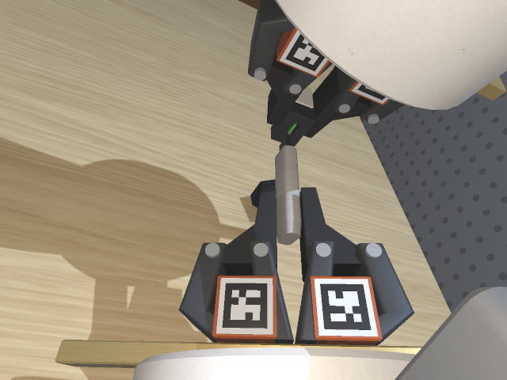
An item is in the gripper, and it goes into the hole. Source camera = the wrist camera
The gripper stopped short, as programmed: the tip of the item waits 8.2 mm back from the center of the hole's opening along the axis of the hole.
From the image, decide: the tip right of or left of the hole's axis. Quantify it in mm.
3.5 mm left
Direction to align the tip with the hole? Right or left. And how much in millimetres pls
3.5 mm right
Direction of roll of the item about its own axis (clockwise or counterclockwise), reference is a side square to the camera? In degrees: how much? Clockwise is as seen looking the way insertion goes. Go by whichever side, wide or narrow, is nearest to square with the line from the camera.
30° clockwise
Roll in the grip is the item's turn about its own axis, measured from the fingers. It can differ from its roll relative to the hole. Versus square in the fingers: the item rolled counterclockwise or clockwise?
clockwise
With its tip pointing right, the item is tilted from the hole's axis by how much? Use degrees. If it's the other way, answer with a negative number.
0
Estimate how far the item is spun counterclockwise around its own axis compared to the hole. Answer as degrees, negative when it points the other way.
0
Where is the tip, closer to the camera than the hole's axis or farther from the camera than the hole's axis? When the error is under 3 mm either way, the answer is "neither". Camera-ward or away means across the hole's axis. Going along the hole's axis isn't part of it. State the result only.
neither
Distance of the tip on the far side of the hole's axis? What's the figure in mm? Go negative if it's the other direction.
-1.9
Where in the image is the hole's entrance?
[292, 130]
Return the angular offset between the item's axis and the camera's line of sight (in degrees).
46
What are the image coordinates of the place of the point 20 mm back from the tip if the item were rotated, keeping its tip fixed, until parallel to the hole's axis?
[286, 177]
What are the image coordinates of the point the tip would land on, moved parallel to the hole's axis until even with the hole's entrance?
[284, 128]
